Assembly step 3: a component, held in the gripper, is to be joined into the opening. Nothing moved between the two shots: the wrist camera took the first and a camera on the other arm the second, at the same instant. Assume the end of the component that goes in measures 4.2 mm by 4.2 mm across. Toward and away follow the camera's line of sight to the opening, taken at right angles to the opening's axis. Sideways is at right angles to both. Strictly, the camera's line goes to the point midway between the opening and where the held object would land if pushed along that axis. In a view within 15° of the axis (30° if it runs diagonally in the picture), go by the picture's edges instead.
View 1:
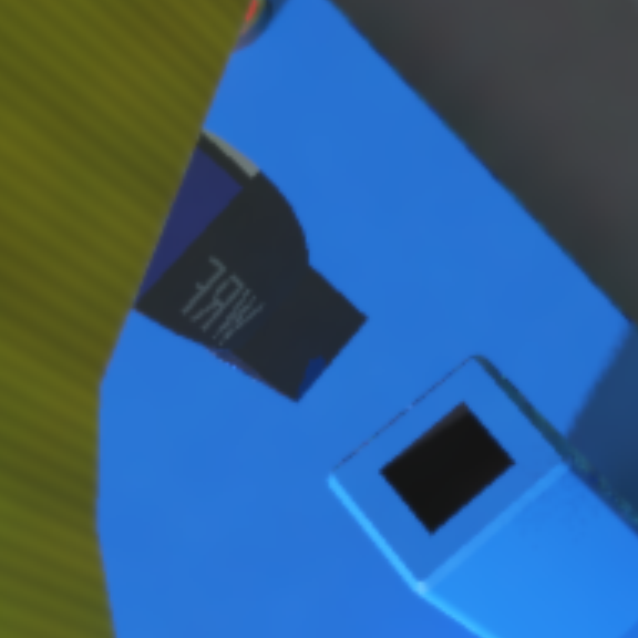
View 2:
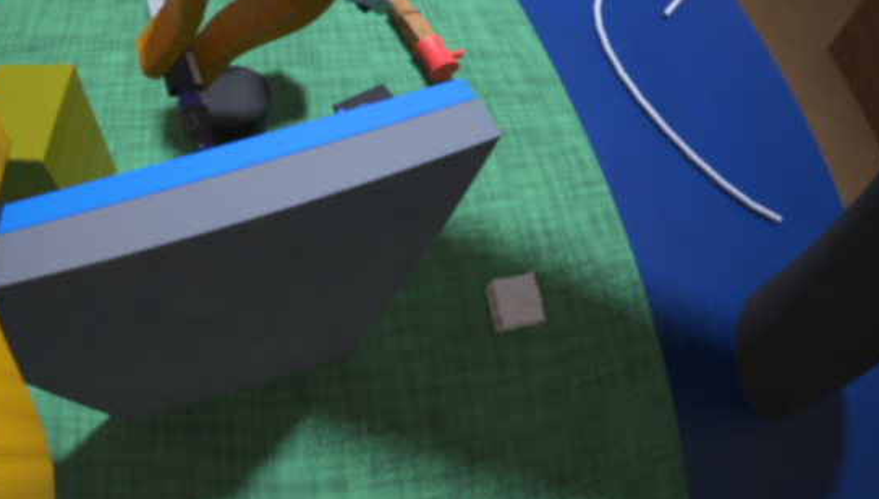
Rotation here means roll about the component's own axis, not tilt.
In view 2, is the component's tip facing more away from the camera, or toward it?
Toward

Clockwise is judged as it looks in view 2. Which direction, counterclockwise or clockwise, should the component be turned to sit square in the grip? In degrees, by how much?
Clockwise, 25.6°

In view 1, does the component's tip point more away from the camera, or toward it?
Away

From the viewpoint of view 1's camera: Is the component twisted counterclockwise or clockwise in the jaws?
Clockwise
